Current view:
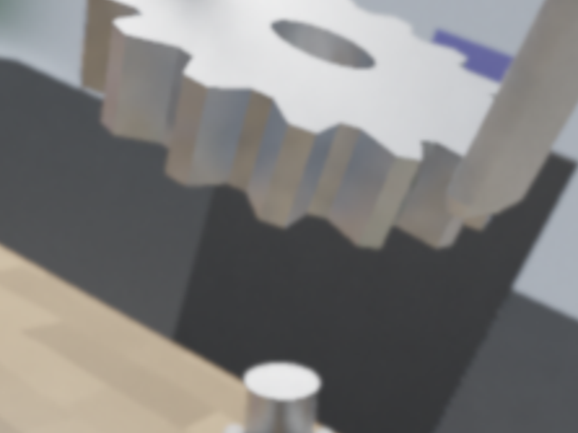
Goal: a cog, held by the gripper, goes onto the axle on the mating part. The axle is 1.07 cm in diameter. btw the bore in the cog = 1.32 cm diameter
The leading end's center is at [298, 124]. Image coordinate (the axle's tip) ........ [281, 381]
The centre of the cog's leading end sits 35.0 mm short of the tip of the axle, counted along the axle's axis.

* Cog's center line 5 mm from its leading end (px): [310, 84]
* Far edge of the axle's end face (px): [282, 365]
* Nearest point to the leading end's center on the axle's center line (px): [295, 126]
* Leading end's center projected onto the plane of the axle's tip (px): [283, 375]
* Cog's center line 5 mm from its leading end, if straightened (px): [300, 79]
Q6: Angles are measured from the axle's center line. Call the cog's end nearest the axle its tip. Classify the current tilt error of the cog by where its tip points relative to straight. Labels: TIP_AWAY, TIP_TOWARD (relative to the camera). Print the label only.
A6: TIP_AWAY
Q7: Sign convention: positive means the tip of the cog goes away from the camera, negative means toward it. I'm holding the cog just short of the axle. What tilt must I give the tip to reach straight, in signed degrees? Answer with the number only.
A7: -14
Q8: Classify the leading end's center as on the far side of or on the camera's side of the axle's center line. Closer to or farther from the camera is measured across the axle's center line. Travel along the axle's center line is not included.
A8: Far side
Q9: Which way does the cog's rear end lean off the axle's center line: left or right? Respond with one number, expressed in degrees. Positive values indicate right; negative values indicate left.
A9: 15
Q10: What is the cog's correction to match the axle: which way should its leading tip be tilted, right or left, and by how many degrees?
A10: Right, 15 degrees
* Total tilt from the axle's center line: 21°
